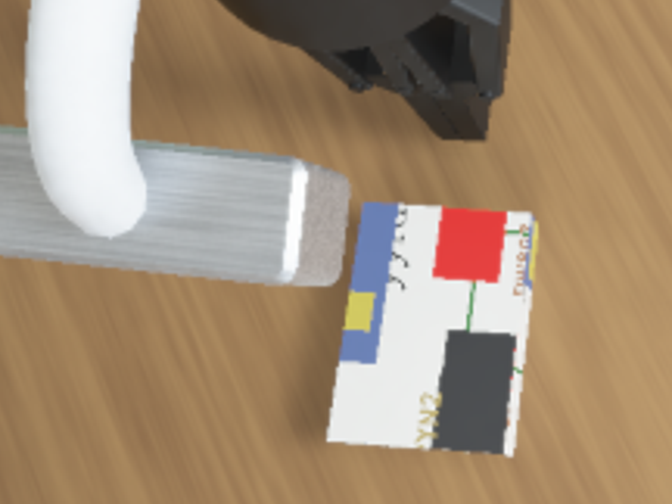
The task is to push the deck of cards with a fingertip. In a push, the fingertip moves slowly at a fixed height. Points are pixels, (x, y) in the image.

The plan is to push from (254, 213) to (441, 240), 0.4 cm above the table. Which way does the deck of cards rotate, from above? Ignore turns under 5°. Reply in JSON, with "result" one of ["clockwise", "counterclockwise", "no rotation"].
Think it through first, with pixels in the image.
In the image, it goes mostly right.
The center of mass is at (438, 328).
The push's line passes above the center of mass.
Pushing right, above the center of mass, turns it clockwise.
Answer: {"result": "clockwise"}
